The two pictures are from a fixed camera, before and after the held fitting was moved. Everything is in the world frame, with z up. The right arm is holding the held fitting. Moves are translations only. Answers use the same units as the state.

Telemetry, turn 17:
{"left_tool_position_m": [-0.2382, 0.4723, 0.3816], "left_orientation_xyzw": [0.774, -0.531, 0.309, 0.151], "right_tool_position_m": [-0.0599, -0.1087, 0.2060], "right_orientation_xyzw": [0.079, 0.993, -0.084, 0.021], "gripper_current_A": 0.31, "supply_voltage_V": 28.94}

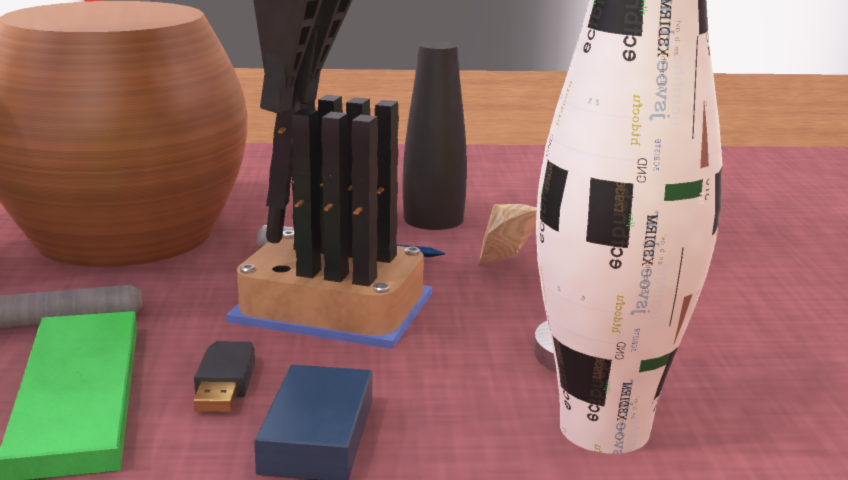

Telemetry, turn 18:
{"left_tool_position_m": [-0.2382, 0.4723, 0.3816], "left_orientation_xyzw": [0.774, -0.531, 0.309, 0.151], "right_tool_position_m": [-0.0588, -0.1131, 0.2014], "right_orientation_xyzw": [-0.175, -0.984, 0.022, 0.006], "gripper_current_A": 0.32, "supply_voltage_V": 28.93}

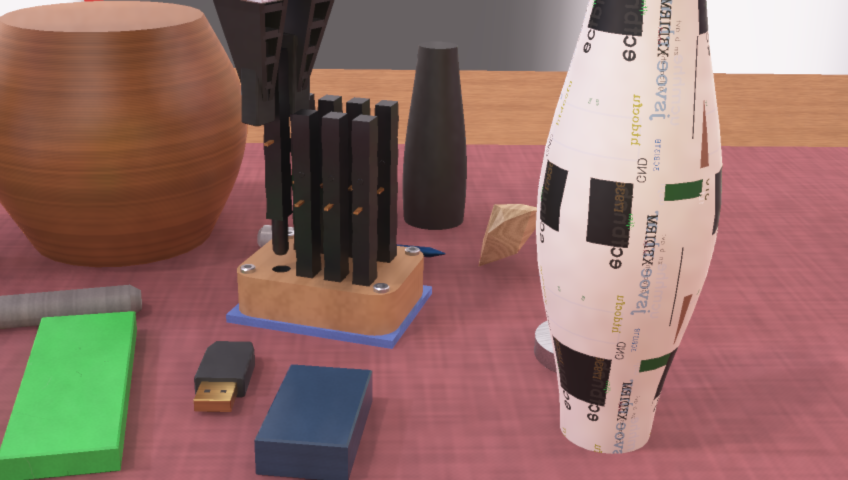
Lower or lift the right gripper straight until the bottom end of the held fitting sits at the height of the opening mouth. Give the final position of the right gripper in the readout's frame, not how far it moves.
[-0.0588, -0.1131, 0.1948]
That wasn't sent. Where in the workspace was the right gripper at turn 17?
[-0.0599, -0.1087, 0.2060]
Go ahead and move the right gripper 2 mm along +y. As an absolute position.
[-0.0588, -0.1111, 0.2014]
